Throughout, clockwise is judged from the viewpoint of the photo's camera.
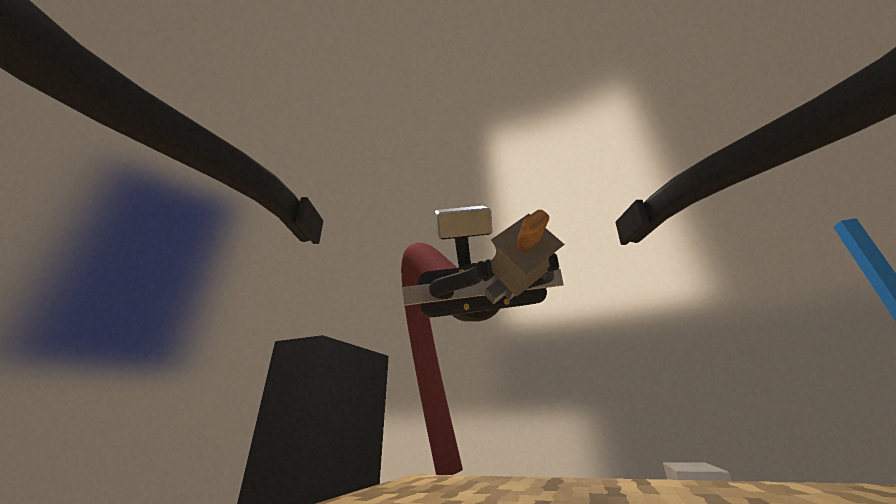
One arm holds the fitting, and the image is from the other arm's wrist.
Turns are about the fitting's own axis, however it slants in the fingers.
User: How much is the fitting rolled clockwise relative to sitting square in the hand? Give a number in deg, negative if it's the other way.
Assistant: -30.7
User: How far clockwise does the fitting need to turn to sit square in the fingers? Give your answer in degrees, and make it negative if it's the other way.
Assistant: 30.7
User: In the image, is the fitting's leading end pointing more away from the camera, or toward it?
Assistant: Toward
